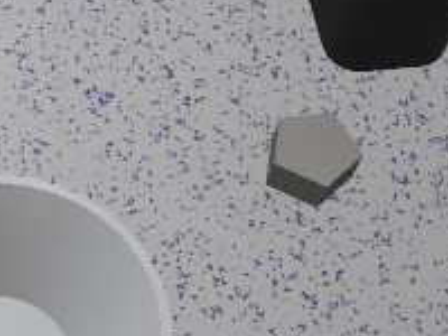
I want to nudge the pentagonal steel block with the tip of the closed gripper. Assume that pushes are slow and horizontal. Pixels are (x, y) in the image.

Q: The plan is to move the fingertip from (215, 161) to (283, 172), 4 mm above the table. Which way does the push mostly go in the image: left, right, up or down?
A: right

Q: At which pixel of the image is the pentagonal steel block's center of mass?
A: (310, 157)

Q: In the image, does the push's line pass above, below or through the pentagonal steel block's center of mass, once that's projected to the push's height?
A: Below it

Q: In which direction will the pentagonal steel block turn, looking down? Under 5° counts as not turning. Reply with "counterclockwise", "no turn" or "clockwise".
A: counterclockwise
